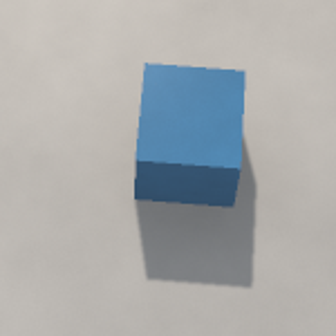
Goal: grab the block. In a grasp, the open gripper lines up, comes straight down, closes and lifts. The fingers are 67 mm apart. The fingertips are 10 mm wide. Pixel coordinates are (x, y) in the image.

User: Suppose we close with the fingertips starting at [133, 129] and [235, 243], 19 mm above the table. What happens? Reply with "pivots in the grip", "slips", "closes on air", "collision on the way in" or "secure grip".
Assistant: collision on the way in
